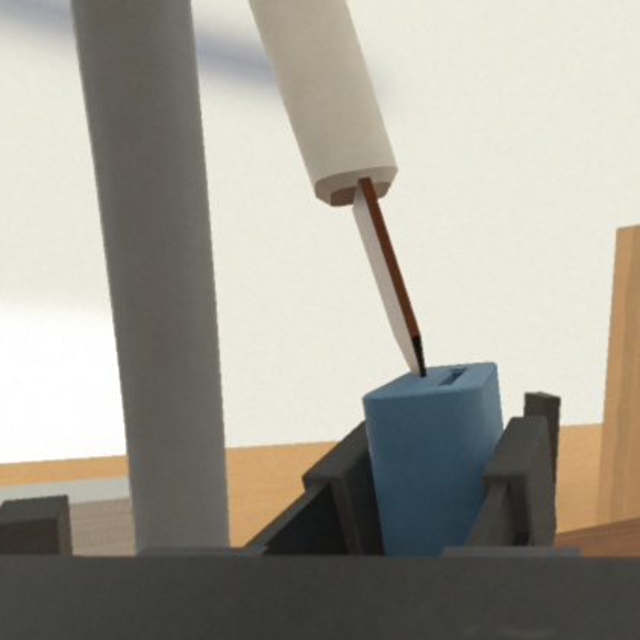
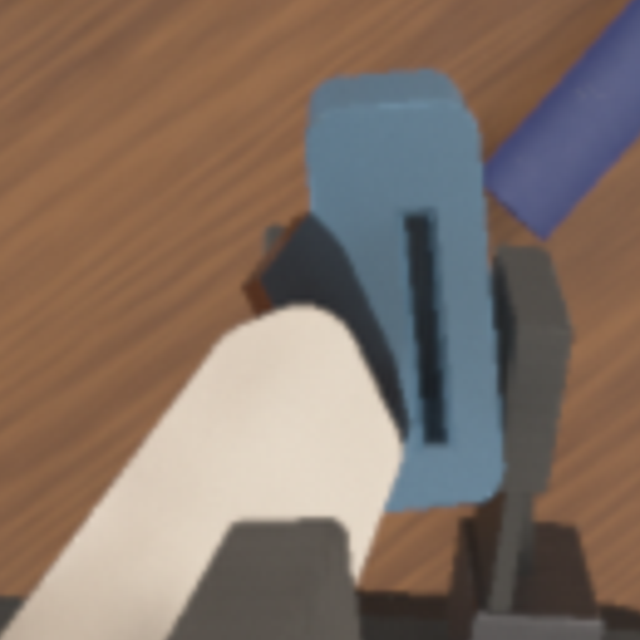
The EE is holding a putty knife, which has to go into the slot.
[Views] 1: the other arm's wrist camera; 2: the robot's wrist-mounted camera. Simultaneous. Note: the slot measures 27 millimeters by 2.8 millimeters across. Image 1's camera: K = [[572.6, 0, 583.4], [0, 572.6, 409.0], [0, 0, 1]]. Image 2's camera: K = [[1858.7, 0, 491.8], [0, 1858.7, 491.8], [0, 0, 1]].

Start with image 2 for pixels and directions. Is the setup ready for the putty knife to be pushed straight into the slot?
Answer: No. Swing the putty knife's rear end 9.8 degrees right and 3.5 degrees up in the image, pivoting on its tip. Turn it 19.3 degrees clockwise, as seen from its rear end. Shift the putty knife 6.9 mm right and 3.8 mm down in the image. Then push it straight in.
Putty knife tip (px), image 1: (418, 374)
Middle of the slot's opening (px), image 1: (449, 376)
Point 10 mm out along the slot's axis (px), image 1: (443, 323)
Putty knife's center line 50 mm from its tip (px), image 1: (330, 105)
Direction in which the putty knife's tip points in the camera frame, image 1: [0.24, 0.94, 0.24]
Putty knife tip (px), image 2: (365, 302)
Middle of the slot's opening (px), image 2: (426, 334)
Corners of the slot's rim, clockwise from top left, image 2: (403, 216), (429, 214), (448, 446), (424, 448)
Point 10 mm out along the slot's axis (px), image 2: (431, 356)
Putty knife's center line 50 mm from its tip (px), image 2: (277, 465)
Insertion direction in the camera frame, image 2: [-0.08, -0.32, 0.94]
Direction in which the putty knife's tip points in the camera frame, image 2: [0.09, -0.38, 0.92]
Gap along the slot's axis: 0.3 mm
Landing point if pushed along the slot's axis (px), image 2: (365, 302)
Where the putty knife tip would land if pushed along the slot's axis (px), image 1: (419, 376)
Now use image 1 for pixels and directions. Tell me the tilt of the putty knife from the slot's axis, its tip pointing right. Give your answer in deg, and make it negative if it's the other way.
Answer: 10.3
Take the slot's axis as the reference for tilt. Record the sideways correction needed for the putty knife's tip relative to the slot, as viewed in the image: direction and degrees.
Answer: Left, 10.3°
